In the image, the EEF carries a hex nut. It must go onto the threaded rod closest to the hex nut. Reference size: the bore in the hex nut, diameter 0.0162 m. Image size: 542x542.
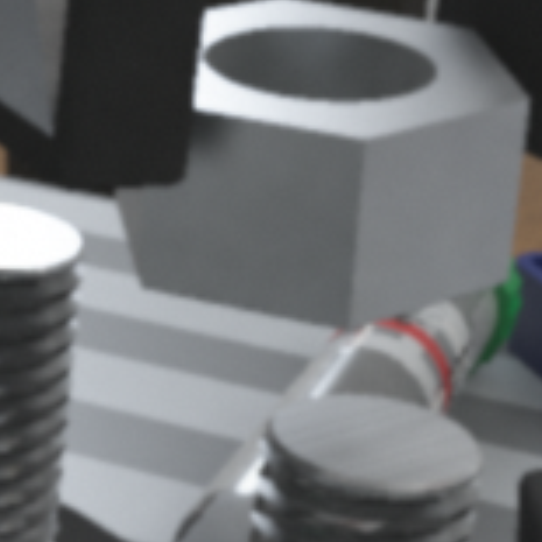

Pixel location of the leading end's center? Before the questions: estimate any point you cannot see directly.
(306, 244)
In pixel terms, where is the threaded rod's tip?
(375, 436)
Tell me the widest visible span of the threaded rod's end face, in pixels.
207
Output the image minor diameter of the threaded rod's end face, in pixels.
83
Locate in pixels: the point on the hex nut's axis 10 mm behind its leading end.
(316, 111)
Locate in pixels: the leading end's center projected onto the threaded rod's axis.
(397, 293)
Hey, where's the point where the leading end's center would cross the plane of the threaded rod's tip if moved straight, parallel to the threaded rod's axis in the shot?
(287, 382)
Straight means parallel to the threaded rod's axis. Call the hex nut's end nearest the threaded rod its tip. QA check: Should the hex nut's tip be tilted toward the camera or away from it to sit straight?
The tip should be tilted 4° toward the camera.
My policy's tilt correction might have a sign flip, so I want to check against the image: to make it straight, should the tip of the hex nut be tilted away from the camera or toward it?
The tip should be tilted toward the camera.
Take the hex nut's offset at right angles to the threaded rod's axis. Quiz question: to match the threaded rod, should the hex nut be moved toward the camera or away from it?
Toward it
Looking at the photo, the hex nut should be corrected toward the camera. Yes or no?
Yes
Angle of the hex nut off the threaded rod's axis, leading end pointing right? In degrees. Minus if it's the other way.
3
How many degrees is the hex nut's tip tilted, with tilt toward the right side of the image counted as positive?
3°
